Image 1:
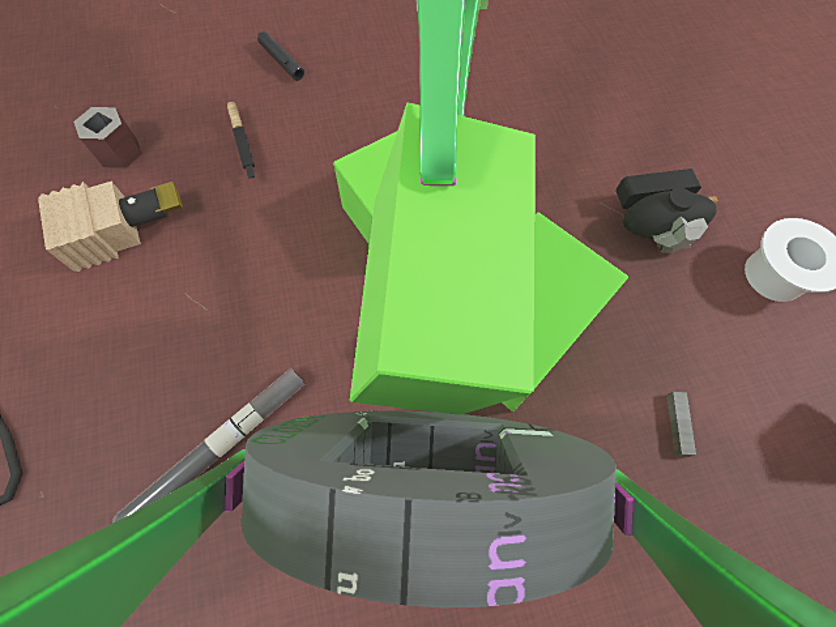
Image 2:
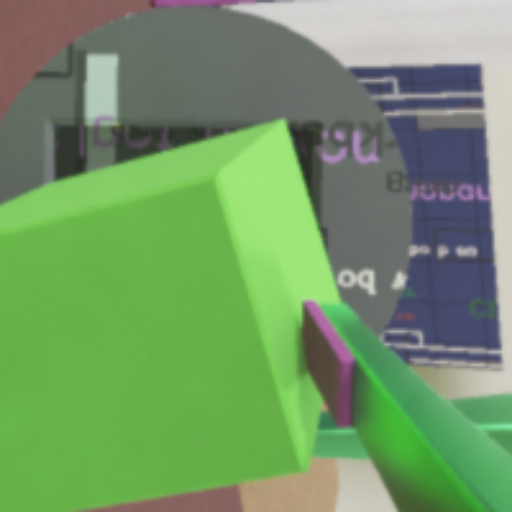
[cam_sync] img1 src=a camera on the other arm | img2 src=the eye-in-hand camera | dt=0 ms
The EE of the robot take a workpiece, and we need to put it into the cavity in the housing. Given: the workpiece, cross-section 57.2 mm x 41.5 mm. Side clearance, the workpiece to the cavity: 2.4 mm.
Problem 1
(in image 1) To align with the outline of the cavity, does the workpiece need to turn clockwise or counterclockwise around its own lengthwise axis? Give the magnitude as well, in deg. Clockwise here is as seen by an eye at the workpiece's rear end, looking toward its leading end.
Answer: clockwise, 18°
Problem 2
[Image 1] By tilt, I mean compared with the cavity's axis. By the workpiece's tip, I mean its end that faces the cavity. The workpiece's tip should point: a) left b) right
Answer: b
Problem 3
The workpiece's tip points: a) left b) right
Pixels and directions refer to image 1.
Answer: a
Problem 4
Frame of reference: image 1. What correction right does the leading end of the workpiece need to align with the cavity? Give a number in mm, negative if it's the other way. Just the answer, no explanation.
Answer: 1.0
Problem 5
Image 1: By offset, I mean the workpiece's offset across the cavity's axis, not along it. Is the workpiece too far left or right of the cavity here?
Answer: left
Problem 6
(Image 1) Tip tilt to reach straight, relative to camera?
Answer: 17° away from the camera.
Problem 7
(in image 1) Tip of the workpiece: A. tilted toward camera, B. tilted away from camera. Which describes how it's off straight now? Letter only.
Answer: A
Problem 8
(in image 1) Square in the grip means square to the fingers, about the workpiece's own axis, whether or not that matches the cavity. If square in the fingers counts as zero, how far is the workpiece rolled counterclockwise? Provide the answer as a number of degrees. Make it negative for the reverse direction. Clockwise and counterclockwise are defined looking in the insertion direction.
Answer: 18
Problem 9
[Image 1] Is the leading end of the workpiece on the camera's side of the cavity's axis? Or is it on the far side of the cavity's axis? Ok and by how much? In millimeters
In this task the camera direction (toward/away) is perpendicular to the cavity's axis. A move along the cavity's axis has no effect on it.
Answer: camera's side, 0.4 mm
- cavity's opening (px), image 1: [429, 438]
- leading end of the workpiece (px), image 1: [427, 398]
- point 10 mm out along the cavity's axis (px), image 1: [430, 405]
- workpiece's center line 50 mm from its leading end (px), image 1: [439, 250]
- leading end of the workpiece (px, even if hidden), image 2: [188, 241]
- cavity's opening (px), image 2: [182, 224]
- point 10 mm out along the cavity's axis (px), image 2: [185, 234]
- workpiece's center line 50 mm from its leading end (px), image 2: [130, 301]
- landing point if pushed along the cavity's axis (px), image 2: [184, 229]
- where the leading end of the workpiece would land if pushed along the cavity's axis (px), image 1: [425, 438]
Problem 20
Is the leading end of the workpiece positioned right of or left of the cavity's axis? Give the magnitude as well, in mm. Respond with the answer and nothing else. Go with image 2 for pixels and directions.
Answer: right, 0.5 mm
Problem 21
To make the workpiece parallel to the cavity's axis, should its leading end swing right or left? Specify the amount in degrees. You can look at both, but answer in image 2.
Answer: left, 17°
